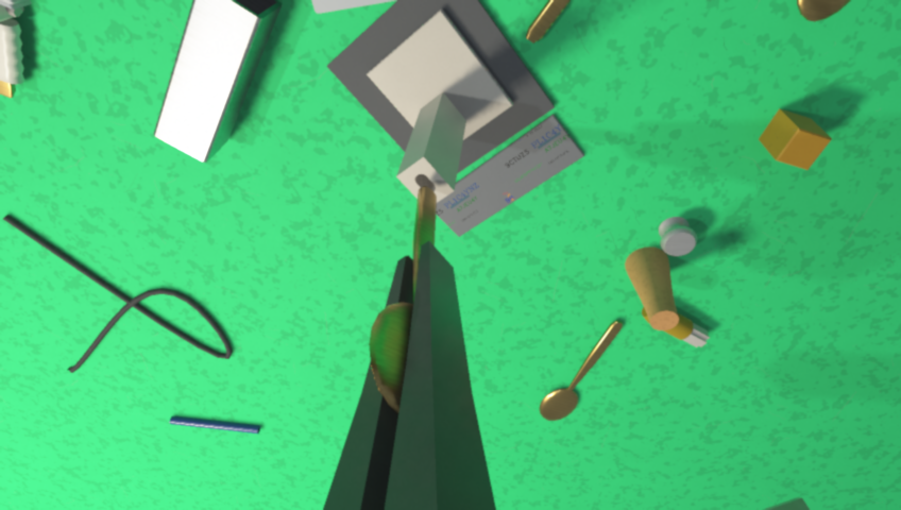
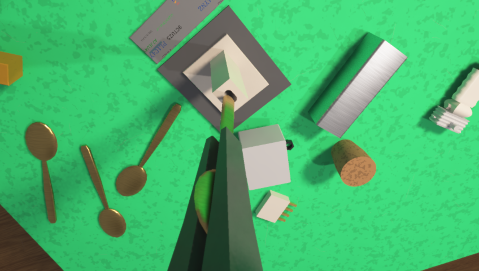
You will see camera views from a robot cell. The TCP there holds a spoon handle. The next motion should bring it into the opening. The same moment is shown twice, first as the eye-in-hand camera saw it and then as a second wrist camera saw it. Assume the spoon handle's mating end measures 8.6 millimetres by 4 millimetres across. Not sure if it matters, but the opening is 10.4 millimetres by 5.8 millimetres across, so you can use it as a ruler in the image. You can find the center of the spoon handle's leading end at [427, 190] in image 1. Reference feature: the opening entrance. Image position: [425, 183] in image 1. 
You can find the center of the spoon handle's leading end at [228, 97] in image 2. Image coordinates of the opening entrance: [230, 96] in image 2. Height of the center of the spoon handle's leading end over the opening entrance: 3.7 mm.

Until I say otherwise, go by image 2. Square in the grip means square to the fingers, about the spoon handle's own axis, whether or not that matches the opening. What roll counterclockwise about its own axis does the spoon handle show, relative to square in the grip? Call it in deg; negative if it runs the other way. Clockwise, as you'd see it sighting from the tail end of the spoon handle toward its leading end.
16

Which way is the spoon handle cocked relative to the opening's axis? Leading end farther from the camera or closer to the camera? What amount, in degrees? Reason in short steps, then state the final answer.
If it were straight, the spoon handle would be seen about 23° from end-on
It's seen about 27° from end-on
Its tail end leans 27 - 23 = 4° farther from the camera, so its leading end points closer to the camera
Answer: Closer, 4°

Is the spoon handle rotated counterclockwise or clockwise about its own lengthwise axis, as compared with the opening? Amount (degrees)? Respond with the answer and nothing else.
Counterclockwise, 13°

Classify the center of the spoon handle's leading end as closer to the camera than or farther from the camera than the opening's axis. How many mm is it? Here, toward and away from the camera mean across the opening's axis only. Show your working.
Image 2: leading end at [228, 97], opening at [230, 96]
Image 1: leading end at [427, 190], opening at [425, 183]
Let g be the gap along the axis, d the offset away from image 2's camera, and s the offset to the right in image 2
s ≈ -1.4 mm
In image 2 it looks 0.5 mm out along the axis: 0.38 g + 0.92 d + 0.01 s = 0.5
In image 1 it looks 2.2 mm out along the axis: 0.51 g - 0.79 d + 0.34 s = 2.2
Solving: g = 3.7 mm, d = -1.0 mm
Answer: Closer, 1.0 mm

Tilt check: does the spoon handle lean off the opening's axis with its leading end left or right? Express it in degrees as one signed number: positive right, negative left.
6

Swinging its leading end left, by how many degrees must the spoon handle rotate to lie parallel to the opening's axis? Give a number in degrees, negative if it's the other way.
6
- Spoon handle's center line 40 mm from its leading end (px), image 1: [423, 240]
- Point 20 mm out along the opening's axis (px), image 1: [418, 209]
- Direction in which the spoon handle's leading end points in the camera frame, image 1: [0.00, -0.55, 0.84]
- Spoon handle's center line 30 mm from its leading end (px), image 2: [227, 120]
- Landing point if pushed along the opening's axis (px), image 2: [228, 95]
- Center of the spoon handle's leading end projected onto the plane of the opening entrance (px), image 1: [429, 185]

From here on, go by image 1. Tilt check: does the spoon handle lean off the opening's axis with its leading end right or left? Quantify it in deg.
Left, 4°

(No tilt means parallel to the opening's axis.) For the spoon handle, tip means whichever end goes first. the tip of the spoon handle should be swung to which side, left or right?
right
